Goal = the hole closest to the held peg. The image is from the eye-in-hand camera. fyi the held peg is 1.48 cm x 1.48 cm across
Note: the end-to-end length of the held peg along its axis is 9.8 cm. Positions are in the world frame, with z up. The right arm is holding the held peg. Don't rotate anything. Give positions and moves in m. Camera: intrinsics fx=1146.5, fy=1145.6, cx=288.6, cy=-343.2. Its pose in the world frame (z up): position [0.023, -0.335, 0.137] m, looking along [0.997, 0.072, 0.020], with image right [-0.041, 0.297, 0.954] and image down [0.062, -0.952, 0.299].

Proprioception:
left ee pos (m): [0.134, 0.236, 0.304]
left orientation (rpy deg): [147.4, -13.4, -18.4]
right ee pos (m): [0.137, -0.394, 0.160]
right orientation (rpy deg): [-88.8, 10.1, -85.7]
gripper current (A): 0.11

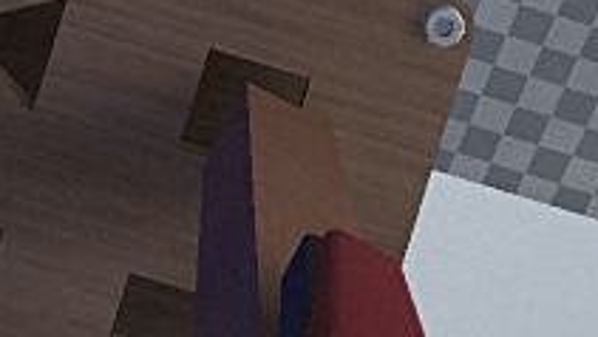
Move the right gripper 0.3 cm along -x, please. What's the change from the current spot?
[-0.003, 0.000, 0.000]
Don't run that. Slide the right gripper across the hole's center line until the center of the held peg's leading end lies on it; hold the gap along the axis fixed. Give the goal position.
[0.137, -0.392, 0.155]
